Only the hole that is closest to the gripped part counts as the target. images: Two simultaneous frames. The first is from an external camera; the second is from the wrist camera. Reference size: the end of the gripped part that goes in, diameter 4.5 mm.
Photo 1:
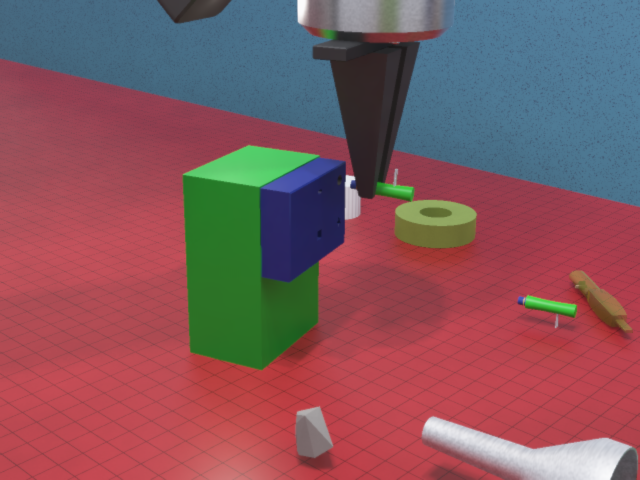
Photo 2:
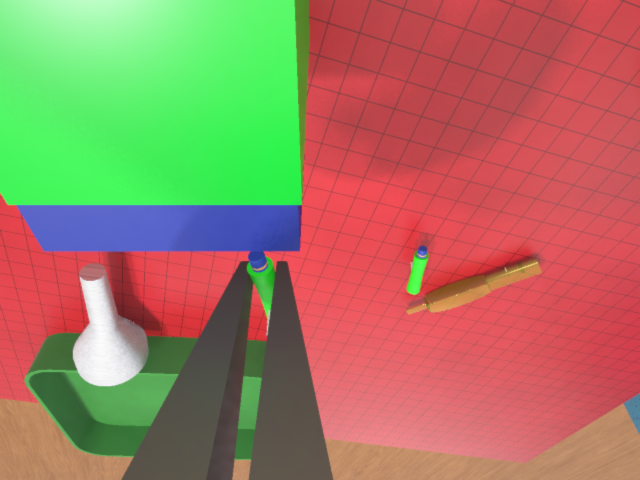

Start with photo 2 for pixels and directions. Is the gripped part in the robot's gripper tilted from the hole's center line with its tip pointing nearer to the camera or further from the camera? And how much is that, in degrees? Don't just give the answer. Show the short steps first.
Tip at (255, 255)
10 mm back along its center line: (264, 278)
If it were straight, that would be at (259, 280)
The difference has a component of 1.1 px further from the camera
At about 2.66 px/mm, that's 1.1 / 2.66 = 0.4 mm
Its tail end leans asin(0.4 / 10) = 2° that way, so its tip points nearer to the camera
Final answer: nearer, 2°
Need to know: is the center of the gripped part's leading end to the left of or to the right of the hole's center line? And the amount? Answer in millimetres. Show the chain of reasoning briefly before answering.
Tip at (255, 255), hole at (268, 231)
Gap along the axis ≈ 8.4 mm
Pushed straight in, it lands at (252, 231)
Its miss has a component of 16.0 px to the left
Scale that way ≈ 4.01 px/mm
Offset = 16.0 / 4.01 = 4.0 mm
Final answer: left, 4.0 mm
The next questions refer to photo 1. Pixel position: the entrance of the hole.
(339, 180)
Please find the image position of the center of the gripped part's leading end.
(351, 184)
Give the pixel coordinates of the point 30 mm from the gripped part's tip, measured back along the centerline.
(409, 194)
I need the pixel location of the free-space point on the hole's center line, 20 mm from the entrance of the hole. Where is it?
(375, 185)
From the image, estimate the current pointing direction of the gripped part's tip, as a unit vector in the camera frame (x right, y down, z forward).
[-0.94, -0.18, 0.28]
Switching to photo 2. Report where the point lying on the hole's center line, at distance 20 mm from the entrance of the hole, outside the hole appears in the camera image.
(274, 283)
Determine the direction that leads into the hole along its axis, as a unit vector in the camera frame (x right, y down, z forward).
[0.00, -0.72, -0.69]
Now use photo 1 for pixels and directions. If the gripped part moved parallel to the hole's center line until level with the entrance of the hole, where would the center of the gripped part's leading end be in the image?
(336, 181)
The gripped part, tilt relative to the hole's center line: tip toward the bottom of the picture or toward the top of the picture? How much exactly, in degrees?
up, 1°
